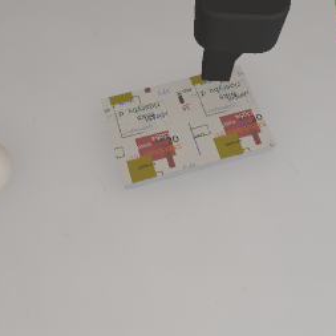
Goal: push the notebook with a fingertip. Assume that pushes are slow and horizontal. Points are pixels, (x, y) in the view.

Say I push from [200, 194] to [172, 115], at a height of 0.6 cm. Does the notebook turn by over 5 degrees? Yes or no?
Yes
